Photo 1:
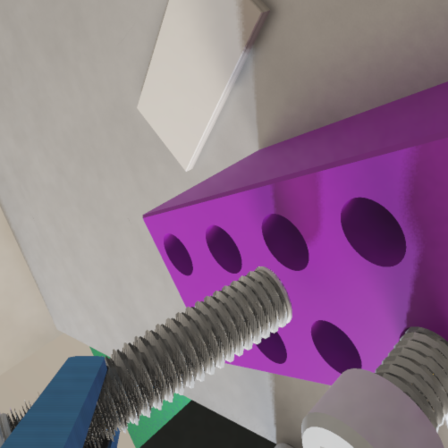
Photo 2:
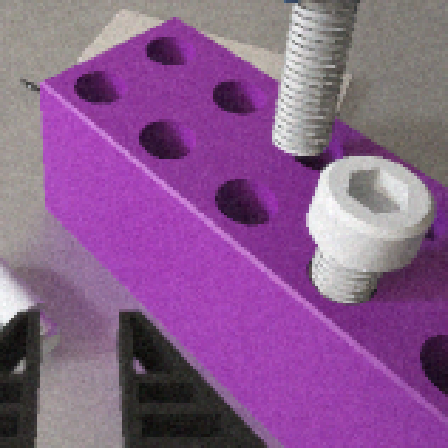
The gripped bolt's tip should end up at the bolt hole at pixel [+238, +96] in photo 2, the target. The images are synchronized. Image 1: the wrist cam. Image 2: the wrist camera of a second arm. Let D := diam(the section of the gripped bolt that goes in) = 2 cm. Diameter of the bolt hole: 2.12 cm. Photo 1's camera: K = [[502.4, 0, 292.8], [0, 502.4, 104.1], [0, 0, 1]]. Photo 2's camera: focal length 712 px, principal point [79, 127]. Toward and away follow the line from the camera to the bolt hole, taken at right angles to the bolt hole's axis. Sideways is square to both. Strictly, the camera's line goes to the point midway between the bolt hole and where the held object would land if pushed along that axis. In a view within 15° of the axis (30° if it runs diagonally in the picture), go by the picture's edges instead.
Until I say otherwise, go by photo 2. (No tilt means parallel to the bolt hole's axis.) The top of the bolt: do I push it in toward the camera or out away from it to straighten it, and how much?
In toward the camera, 9 degrees
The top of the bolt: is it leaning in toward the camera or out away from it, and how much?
Out away from the camera, 9 degrees
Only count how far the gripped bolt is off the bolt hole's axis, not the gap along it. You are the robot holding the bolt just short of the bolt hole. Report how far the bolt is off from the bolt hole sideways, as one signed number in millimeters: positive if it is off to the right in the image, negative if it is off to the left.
+25.5 mm
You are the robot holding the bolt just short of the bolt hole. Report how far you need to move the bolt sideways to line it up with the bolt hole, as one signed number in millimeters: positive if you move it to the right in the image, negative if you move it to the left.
-25.5 mm
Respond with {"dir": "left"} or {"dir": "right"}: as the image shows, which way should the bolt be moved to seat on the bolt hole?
{"dir": "left"}
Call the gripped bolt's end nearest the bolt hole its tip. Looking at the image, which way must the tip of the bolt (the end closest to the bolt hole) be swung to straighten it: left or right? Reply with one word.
left
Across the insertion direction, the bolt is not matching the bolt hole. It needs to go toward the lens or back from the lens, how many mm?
Back from the lens, 30.2 mm.
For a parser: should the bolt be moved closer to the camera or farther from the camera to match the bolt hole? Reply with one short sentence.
It should be moved farther from the camera.
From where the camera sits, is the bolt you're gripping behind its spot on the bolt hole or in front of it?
In front
